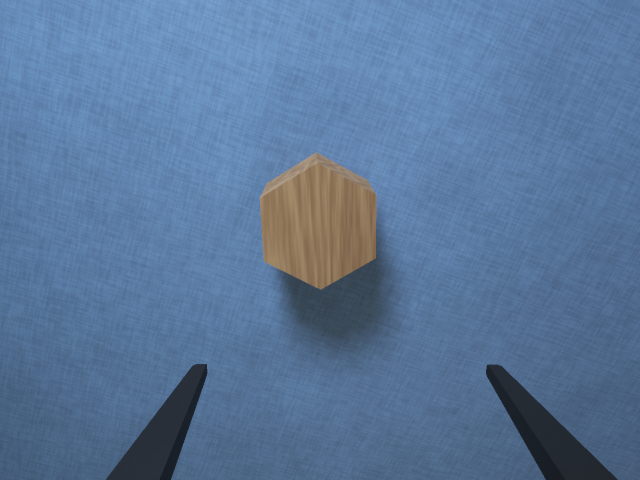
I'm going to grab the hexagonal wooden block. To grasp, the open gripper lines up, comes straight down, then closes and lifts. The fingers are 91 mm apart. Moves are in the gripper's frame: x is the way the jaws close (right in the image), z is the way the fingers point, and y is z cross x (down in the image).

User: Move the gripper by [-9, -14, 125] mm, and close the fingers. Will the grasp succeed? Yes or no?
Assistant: Yes

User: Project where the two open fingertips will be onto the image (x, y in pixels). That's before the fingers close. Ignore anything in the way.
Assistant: [236, 222] and [397, 223]

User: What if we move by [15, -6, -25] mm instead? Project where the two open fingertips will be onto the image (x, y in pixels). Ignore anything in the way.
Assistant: [242, 400] and [577, 401]

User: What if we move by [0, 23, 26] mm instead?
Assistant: [225, 382] and [455, 382]
